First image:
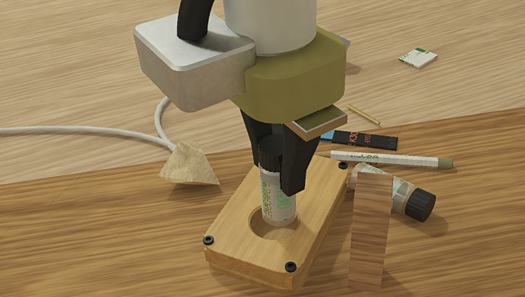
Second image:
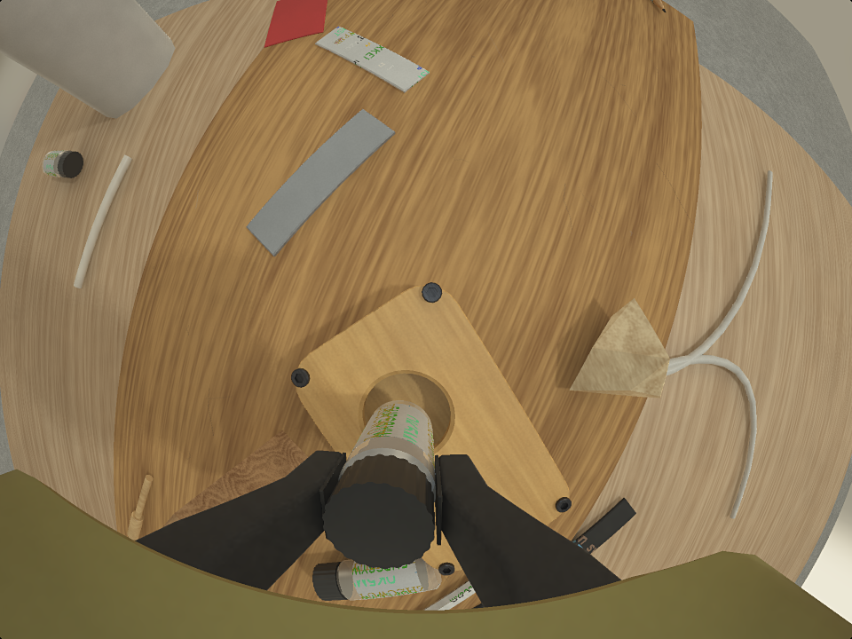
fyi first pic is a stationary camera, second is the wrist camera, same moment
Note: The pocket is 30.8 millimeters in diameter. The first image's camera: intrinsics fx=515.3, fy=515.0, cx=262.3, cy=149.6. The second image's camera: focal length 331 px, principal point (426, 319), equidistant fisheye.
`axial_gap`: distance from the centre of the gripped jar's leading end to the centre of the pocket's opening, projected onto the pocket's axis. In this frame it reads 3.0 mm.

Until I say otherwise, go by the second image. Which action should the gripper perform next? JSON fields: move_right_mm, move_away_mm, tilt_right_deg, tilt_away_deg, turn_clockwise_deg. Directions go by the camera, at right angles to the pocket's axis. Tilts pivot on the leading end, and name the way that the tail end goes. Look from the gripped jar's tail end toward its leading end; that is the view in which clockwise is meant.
{"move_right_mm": 1.0, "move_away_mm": -3.3, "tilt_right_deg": 0, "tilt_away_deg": 0, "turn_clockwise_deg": 0}
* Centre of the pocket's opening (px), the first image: (274, 220)
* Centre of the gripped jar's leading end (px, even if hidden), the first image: (279, 216)
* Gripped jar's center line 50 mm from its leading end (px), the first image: (276, 154)
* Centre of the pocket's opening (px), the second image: (406, 417)
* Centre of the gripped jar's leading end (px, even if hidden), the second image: (400, 428)
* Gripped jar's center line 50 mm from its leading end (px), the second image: (382, 509)
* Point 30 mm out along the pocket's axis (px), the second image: (399, 451)
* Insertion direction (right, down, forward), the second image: [0.00, 0.00, 1.00]
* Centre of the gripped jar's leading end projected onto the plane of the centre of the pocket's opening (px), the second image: (401, 426)
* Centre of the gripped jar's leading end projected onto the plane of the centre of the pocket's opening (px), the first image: (279, 219)
